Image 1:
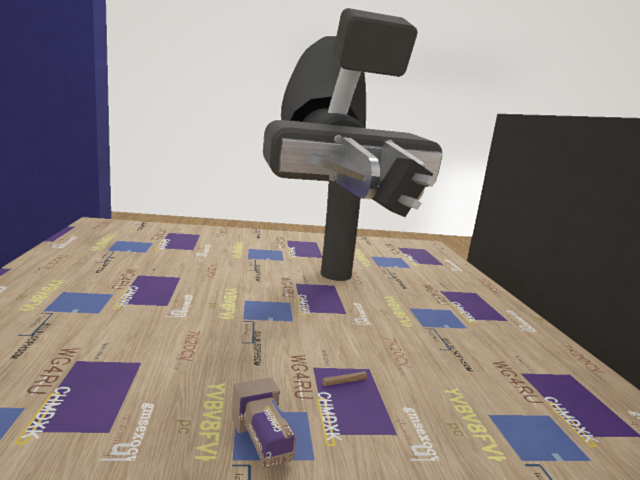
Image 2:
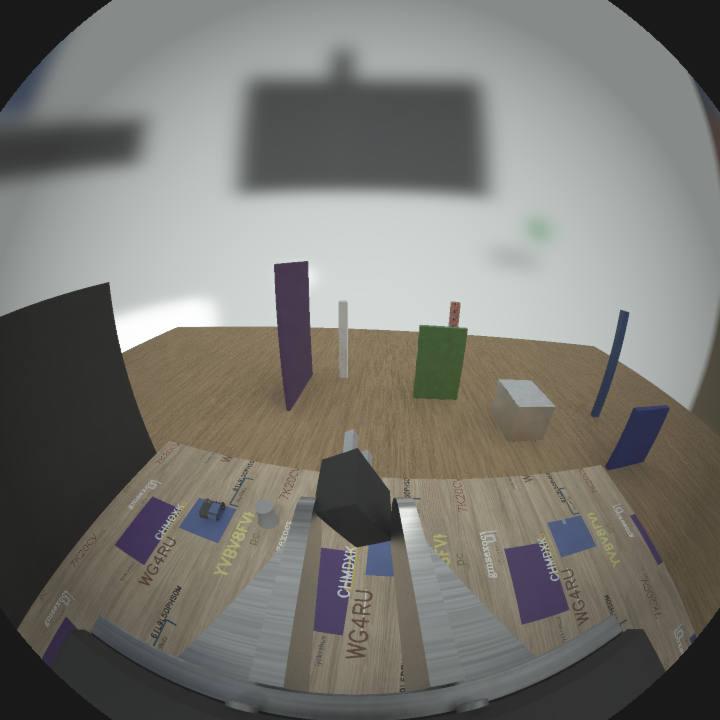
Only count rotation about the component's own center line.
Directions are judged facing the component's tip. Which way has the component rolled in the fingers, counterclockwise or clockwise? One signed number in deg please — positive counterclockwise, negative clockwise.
-28
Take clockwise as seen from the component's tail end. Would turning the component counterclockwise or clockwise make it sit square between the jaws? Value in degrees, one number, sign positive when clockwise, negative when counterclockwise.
28
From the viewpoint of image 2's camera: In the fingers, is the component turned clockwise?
No
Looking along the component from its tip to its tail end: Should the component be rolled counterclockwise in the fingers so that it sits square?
Yes
